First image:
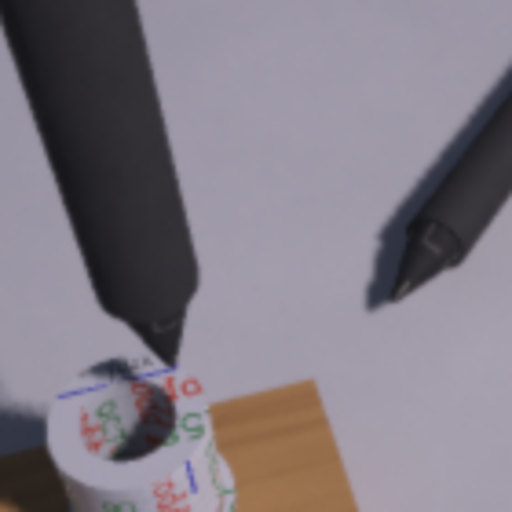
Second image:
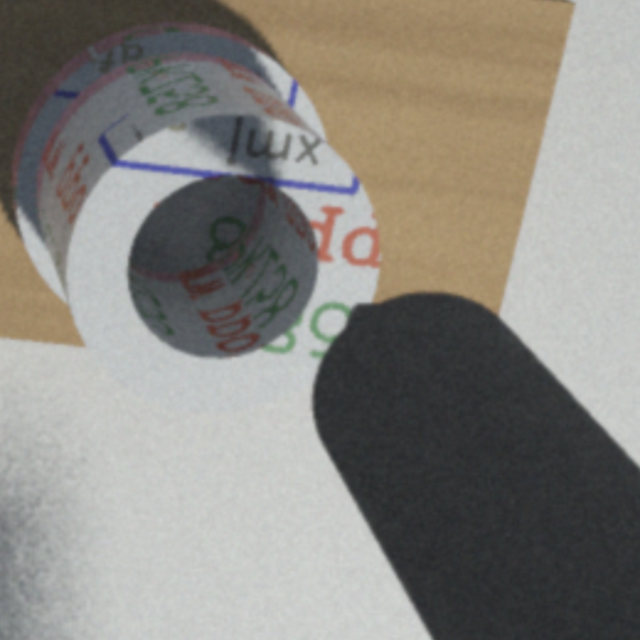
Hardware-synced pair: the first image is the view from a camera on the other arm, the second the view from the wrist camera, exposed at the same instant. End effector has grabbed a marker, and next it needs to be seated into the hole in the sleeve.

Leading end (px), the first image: [171, 364]
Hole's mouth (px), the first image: [127, 419]
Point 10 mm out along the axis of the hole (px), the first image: [116, 386]
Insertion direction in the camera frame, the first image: [0.05, 0.62, 0.78]
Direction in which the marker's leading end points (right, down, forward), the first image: [0.08, 0.63, 0.78]
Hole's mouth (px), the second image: [223, 268]
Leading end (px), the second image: [359, 311]
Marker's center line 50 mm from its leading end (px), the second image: [532, 548]
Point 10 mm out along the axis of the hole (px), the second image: [244, 302]
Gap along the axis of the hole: 11 mm
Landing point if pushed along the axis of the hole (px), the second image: [329, 273]
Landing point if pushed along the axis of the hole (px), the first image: [180, 403]
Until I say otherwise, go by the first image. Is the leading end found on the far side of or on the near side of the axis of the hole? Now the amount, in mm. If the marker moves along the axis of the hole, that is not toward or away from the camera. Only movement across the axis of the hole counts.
0 mm
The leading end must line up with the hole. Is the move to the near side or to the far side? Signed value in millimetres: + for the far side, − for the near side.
0
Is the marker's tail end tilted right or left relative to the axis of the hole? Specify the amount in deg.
Left, 2 degrees
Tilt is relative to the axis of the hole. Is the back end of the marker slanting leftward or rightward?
It slants leftward.
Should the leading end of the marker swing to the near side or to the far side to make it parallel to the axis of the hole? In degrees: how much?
Far side, 1 degree
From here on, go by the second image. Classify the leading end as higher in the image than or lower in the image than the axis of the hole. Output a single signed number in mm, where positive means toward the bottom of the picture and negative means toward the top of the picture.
0
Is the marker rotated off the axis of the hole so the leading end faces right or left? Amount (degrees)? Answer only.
Right, 2 degrees
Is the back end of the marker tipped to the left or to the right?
left
